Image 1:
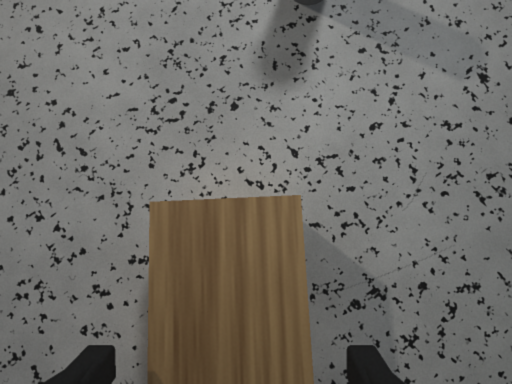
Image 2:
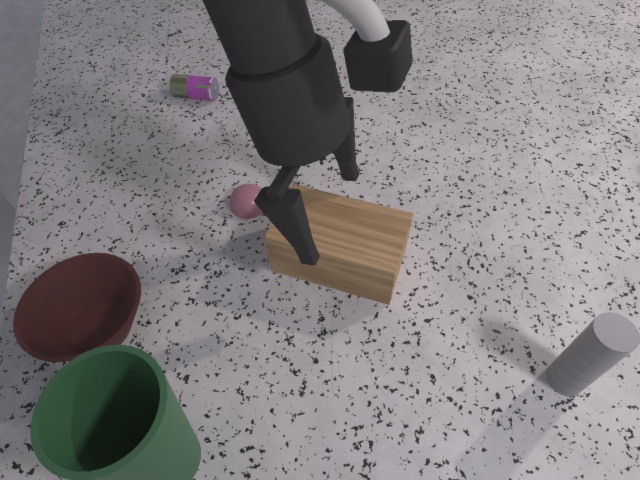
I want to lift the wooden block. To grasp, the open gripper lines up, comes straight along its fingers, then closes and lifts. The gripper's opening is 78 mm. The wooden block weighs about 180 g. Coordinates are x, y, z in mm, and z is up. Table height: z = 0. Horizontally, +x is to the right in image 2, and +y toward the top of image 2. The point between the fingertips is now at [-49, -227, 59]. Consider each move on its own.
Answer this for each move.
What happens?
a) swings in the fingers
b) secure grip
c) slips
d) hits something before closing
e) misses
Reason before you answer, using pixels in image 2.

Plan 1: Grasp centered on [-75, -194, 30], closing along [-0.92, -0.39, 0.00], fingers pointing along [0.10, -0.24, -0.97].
Open fingertips: [259, 222] and [342, 194]
Their height above the table: 30 mm
Way in: clear.
The fingers overlap it by 20 mm from their tips.
They meet a corner or a slope.
That's too steep for friction to hold.
Answer: c

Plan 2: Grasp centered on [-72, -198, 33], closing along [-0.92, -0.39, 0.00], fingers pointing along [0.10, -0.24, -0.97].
Open fingertips: [261, 224] and [345, 195]
Their height above the table: 33 mm
Way in: clear.
The fingers overlap it by 17 mm from their tips.
They meet a corner or a slope.
That's too steep for friction to hold.
Answer: c

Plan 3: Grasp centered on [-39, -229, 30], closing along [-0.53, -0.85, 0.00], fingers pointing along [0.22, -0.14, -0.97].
Open fingertips: [318, 274] and [366, 208]
Their height above the table: 30 mm
Way in: clear.
The fingers overlap it by 20 mm from their tips.
Width at the pads: 64 mm
Once gripped, the pads press on it about 15° from head-on.
Weight: about 180 g
Center of mass: [339, 243]
The pads can hold that.
Answer: b

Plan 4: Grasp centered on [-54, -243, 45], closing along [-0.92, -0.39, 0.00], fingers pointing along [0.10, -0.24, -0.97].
Open fingertips: [278, 260] and [370, 227]
Their height above the table: 45 mm
Way in: a finger hits the wooden block at [376, 215].
Answer: d

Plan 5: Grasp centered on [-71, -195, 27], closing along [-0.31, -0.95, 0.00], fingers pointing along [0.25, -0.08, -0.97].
Open fingertips: [291, 246] and [320, 180]
Their height above the table: 27 mm
Way in: a finger hits the wooden block at [271, 234].
Answer: d

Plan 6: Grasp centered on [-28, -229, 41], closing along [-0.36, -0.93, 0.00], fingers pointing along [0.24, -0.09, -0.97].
Open fingertips: [342, 269] and [373, 197]
Their height above the table: 41 mm
Way in: clear.
The fingers overlap it by 9 mm from their tips.
Width at the pads: 60 mm
Once gripped, the pads press on it head-on.
Weight: about 180 g
Center of mass: [339, 243]
The pads can hold that.
Answer: b

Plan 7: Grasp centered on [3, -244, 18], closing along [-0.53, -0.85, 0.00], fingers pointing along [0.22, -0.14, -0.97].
Open fingertips: [373, 298] and [415, 230]
Their height above the table: 18 mm
Way in: clear.
The fingers overlap it by 33 mm from their tips.
Width at the pads: 62 mm
Once gripped, the pads press on it about 5° from head-on.
Weight: about 180 g
Center of mass: [339, 243]
The pads can hold that.
Answer: b

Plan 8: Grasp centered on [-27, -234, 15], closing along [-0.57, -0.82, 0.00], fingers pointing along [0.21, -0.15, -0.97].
Open fingertips: [333, 288] and [382, 225]
Their height above the table: 15 mm
Way in: clear.
The fingers overlap it by 36 mm from their tips.
Width at the pads: 66 mm
Once gripped, the pads press on it about 15° from head-on.
Weight: about 180 g
Center of mass: [339, 243]
The pads can hold that.
Answer: b
